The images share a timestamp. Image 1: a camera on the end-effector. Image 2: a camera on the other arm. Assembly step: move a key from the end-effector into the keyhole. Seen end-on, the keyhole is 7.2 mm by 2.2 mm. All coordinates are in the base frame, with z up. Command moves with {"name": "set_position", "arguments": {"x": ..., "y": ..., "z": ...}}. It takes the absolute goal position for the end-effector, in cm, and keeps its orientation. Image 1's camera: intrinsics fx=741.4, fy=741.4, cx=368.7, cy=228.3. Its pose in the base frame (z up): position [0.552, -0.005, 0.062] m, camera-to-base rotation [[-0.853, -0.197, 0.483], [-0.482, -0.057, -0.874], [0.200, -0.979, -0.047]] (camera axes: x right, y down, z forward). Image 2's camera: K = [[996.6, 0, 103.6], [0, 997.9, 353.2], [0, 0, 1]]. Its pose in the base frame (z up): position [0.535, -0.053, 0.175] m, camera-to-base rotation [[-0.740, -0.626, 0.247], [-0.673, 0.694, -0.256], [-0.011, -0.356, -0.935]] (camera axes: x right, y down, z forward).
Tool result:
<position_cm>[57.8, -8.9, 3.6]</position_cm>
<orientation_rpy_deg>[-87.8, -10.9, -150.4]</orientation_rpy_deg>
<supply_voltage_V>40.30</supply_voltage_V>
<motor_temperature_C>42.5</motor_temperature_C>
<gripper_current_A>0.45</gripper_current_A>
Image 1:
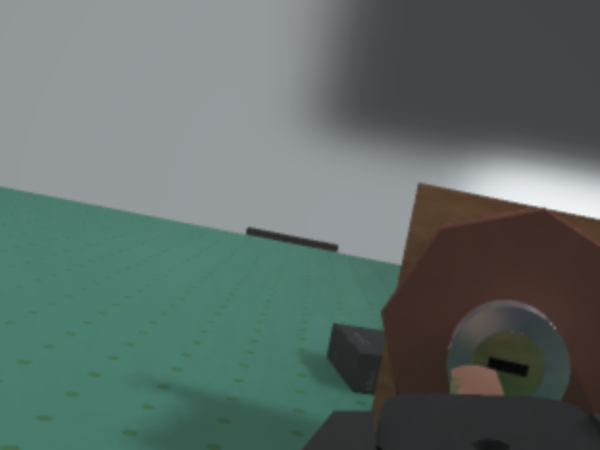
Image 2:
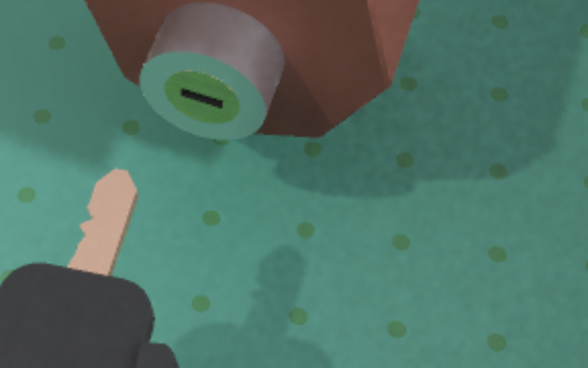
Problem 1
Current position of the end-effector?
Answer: [57.8, -8.9, 3.6]
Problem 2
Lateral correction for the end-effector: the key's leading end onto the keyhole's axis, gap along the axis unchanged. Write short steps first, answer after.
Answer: Now at [57.8, -8.9, 3.6]
Move by [-0.6, -0.3, -0.2]
x: 57.8 - 0.6 = 57.2
y: -8.9 - 0.3 = -9.2
z: 3.6 - 0.2 = 3.4
So: {"name": "set_position", "arguments": {"x": 57.2, "y": -9.2, "z": 3.4}}
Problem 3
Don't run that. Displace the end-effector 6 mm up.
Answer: {"name": "set_position", "arguments": {"x": 57.8, "y": -8.9, "z": 4.2}}
